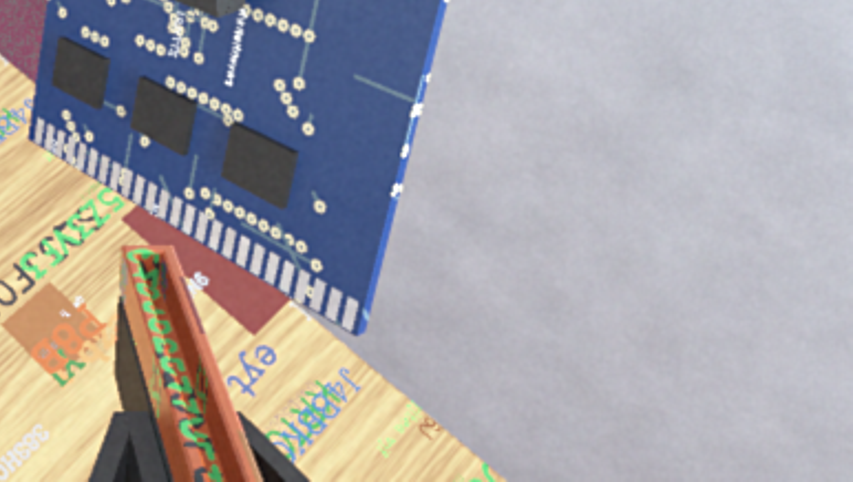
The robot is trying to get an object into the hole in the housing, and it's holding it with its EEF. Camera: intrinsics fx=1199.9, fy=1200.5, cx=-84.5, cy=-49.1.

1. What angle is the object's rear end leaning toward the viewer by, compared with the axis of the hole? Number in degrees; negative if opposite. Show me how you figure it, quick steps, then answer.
If it were straight, the object would be seen about 60° from end-on
It's seen about 62° from end-on
Its rear end leans 62 - 60 = 2° away from the viewer, so its leading end points toward the viewer
Final answer: -2
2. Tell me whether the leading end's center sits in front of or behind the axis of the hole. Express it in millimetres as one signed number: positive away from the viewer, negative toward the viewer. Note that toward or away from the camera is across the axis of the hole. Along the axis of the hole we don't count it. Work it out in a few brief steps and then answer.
Leading end at (174, 224), hole at (189, 368)
Gap along the axis ≈ 17.1 mm
Pushed straight in, it lands at (166, 344)
Its miss has a component of 20.1 px away from the viewer
Scale that way ≈ 4.85 px/mm
Offset = 20.1 / 4.85 = 4.1 mm
Final answer: +4.1
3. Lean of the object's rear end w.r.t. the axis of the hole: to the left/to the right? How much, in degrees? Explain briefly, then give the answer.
Leading end at (174, 224)
20 mm back along its center line: (203, 74)
If it were straight, that would be at (186, 73)
The difference has a component of 17.5 px to the right
At about 8.77 px/mm, that's 17.5 / 8.77 = 2.0 mm
Its rear end leans asin(2.0 / 20) = 6° that way, so its leading end points to the left
Final answer: right, 6°
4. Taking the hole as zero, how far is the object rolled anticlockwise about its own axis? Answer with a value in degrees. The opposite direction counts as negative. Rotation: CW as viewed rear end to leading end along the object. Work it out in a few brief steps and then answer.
Across its leading end, its midline runs from (34, 140) to (355, 333)
Matched to the hole, that would run from (138, 134) to (225, 351)
So it's rolled about 38° anticlockwise
Final answer: +38
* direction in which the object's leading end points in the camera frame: [-0.10, 0.95, 0.30]
